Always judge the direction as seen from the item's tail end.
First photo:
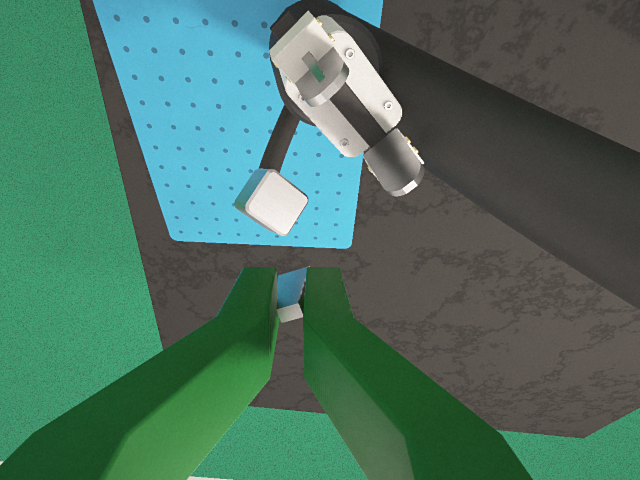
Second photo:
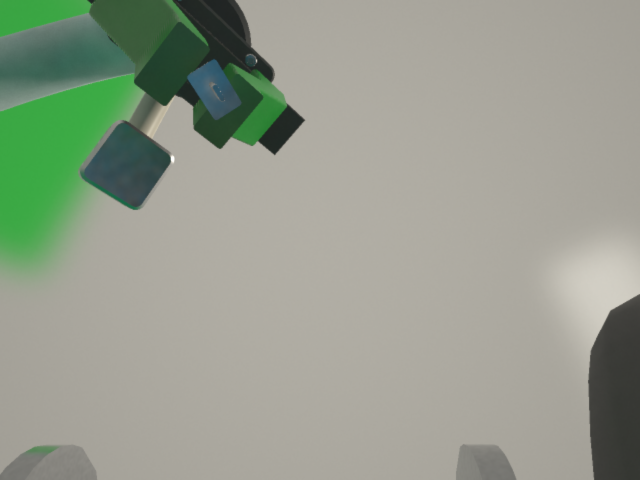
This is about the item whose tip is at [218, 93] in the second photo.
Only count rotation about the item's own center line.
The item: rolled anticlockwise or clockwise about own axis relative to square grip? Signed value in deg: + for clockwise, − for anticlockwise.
-19
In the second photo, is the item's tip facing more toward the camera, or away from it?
Toward
